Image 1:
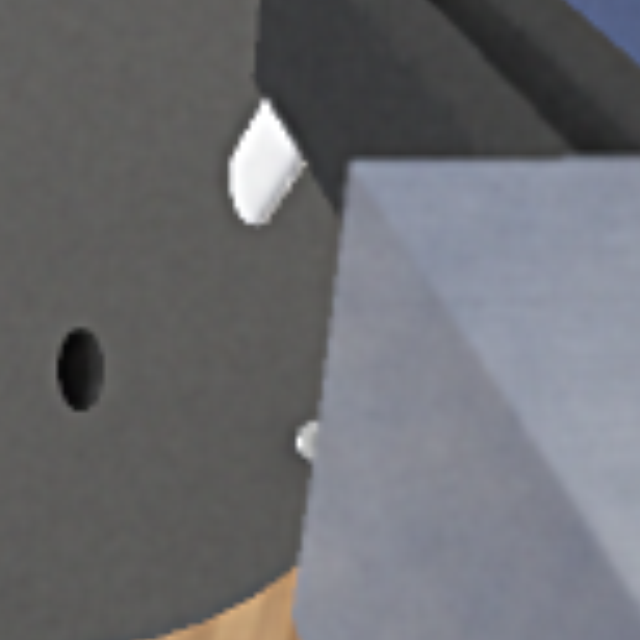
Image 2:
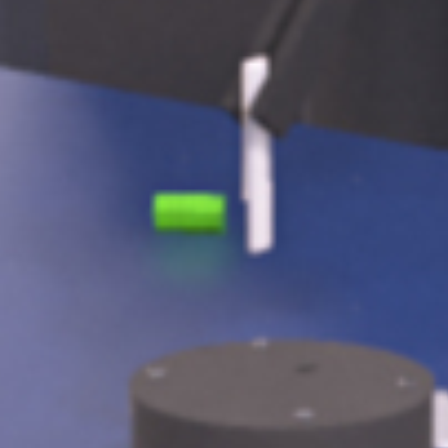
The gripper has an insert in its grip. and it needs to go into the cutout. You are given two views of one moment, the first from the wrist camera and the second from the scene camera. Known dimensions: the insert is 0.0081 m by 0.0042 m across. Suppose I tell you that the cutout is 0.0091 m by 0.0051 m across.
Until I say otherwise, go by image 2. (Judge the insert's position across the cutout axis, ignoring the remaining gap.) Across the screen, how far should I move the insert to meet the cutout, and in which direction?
13.5 mm to the right
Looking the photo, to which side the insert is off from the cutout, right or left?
Left
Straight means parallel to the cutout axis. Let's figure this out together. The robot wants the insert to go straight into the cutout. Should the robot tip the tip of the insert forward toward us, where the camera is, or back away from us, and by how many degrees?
Forward toward us, 7.0 degrees.
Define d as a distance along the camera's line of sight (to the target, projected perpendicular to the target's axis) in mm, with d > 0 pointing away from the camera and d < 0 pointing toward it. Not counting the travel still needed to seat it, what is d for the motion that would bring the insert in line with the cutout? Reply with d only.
2.6
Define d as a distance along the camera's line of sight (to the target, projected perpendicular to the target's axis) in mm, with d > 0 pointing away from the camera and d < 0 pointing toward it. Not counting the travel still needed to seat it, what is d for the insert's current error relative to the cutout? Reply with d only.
-2.6
